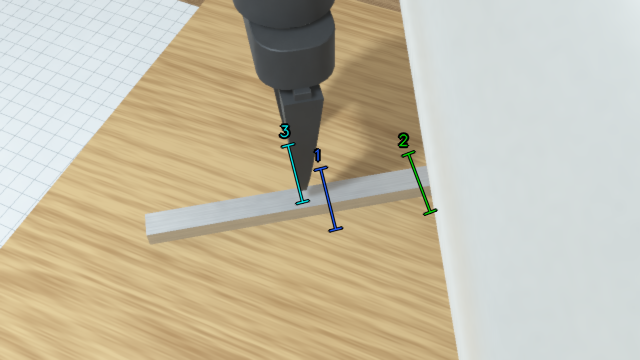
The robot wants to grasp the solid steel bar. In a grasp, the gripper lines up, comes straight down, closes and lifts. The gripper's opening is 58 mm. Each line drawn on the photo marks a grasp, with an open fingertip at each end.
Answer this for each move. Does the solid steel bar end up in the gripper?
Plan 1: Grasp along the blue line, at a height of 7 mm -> Yes
